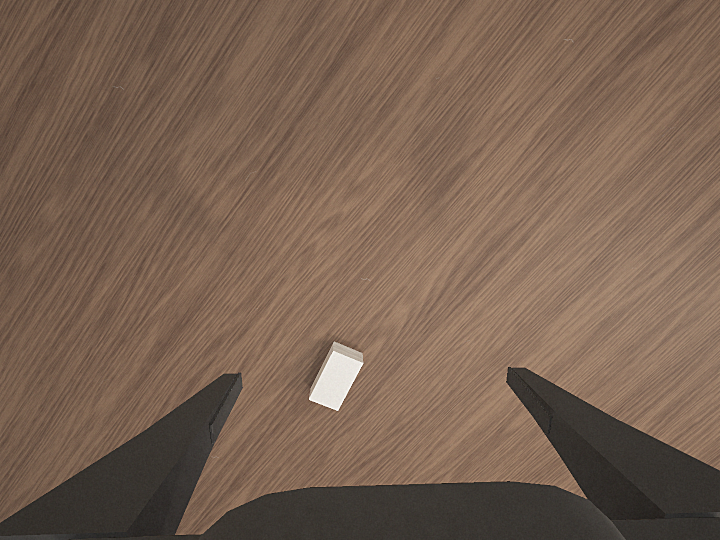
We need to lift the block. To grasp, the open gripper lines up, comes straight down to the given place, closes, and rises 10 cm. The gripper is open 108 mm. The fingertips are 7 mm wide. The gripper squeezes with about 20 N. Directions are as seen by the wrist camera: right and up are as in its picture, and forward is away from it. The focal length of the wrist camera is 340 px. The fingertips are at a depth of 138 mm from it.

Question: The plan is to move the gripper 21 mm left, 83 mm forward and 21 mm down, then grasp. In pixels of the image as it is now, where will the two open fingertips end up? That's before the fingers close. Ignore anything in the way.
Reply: [254, 371] and [420, 368]

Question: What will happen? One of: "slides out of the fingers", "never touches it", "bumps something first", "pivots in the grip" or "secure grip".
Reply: secure grip
